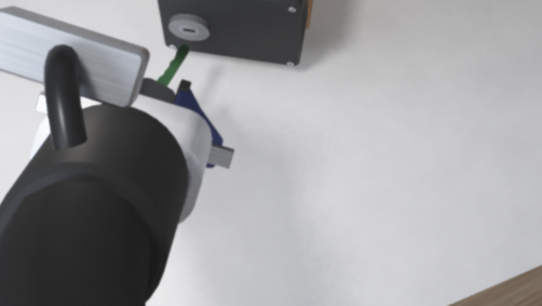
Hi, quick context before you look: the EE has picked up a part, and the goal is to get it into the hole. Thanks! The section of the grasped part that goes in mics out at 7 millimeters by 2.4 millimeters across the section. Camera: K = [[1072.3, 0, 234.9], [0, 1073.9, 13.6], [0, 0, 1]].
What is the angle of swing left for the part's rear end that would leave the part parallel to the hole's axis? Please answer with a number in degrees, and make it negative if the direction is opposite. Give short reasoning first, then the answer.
Leading end at [186, 45]
30 mm back along its center line: [161, 83]
If it were straight, that would be at [175, 91]
The difference has a component of 15.3 px left
At about 1.74 px/mm, that's 15.3 / 1.74 = 8.8 mm
Its rear end leans asin(8.8 / 30) = 17° that way, so its leading end points right
=> -17

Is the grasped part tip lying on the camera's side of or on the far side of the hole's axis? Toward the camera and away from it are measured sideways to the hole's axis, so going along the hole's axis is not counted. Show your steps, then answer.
Leading end at [186, 45], hole at [188, 30]
Gap along the axis ≈ 12.4 mm
Pushed straight in, it lands at [190, 27]
Its miss has a component of 2.8 px towards the camera
Scale that way ≈ 0.79 px/mm
Offset = 2.8 / 0.79 = 3.5 mm
=> camera's side

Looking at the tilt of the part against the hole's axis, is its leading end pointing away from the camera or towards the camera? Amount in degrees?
away, 6 deg

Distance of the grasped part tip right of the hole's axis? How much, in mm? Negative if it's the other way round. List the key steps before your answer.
Leading end at [186, 45], hole at [188, 30]
Gap along the axis ≈ 12.4 mm
Pushed straight in, it lands at [190, 27]
Its miss has a component of 0.7 px right
Scale that way ≈ 1.68 px/mm
Offset = 0.7 / 1.68 = 0.4 mm
=> 0.4

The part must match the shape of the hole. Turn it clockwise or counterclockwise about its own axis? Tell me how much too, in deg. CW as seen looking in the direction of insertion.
Can't tell exactly from this view: probably between 17 deg clockwise and 26 deg counterclockwise. I'd look again from closer, or from another side.
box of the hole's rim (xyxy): [182, 28, 195, 32]
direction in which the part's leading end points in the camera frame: [0.44, -0.70, 0.56]
